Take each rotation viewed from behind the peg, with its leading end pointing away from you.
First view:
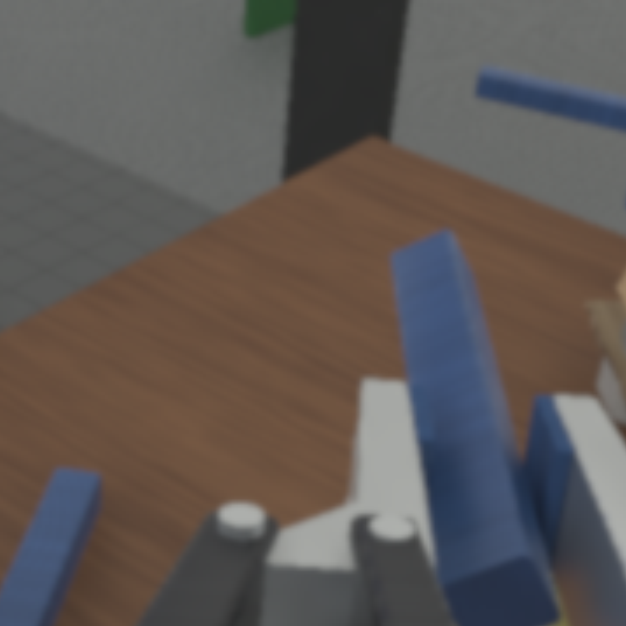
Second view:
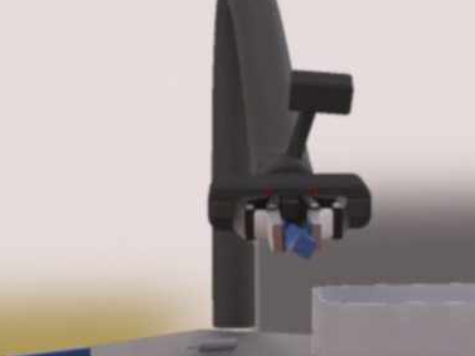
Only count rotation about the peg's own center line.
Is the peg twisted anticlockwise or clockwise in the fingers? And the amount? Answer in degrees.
anticlockwise, 31.8 degrees
